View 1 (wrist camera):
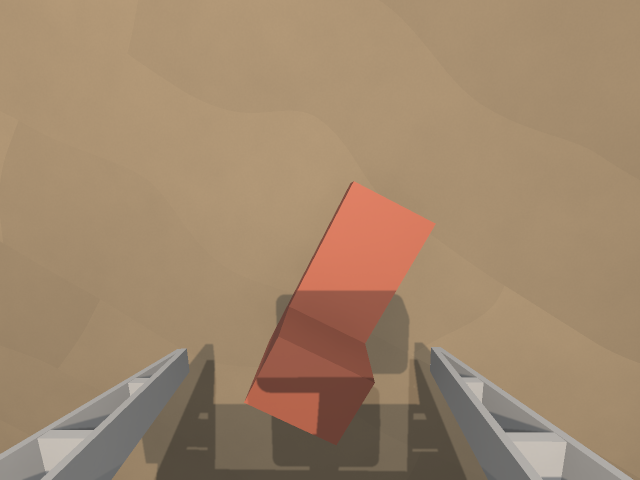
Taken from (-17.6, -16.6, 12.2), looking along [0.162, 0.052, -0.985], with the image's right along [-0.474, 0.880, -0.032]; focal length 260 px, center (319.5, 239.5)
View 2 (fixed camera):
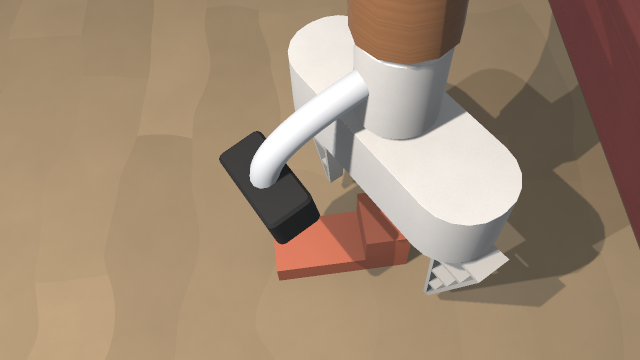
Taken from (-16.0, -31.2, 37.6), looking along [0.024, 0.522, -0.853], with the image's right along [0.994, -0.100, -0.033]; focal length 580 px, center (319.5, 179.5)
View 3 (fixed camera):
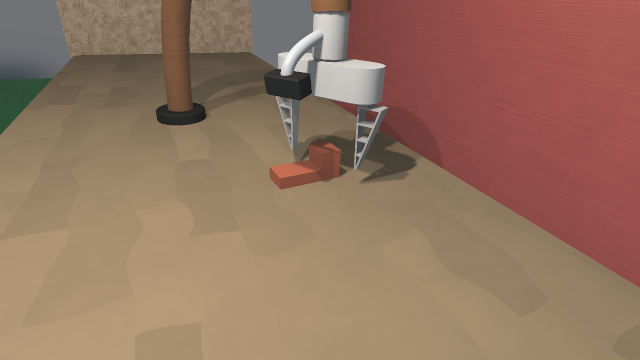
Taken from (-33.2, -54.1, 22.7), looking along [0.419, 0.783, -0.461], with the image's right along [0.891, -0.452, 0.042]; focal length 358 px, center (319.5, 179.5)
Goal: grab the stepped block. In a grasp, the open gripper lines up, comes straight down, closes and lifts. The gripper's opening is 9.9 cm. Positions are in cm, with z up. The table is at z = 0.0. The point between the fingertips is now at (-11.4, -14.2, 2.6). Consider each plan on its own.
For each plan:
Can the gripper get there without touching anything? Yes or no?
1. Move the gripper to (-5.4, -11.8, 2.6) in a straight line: Yes
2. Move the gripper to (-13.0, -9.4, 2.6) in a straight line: No
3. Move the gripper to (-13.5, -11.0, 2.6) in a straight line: No
